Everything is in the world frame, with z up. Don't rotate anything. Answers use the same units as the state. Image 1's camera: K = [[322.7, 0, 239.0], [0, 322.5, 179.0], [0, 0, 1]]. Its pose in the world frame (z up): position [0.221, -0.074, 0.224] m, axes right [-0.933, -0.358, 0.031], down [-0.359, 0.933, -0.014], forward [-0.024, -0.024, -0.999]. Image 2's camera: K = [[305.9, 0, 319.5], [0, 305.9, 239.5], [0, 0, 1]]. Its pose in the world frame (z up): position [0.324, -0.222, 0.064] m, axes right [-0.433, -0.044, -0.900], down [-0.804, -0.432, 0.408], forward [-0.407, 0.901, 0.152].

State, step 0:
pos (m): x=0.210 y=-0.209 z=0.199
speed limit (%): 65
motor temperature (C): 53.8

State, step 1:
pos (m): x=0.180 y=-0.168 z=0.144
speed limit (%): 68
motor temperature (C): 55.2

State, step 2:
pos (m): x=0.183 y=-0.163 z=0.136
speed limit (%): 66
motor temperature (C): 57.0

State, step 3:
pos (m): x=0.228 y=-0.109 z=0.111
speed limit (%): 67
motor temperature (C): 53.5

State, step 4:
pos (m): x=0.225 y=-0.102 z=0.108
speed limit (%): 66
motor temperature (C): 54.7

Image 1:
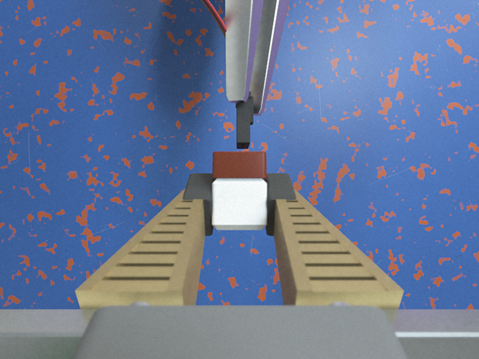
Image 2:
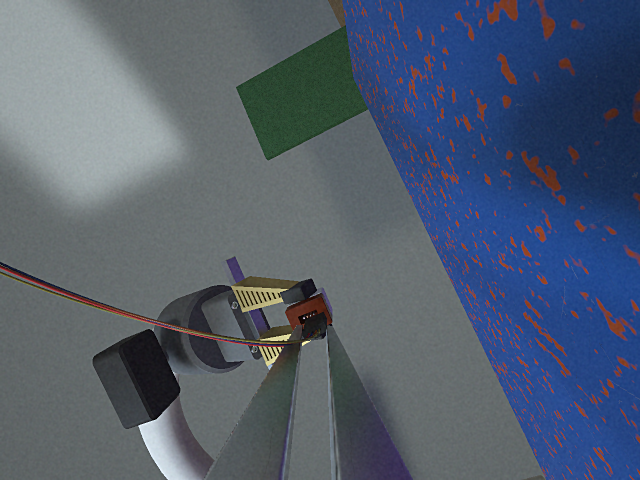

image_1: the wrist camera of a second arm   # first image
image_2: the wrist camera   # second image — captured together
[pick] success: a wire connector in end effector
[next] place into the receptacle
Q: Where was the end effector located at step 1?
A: x=0.180 y=-0.168 z=0.144
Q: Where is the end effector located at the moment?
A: x=0.225 y=-0.102 z=0.108
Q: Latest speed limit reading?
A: 66%
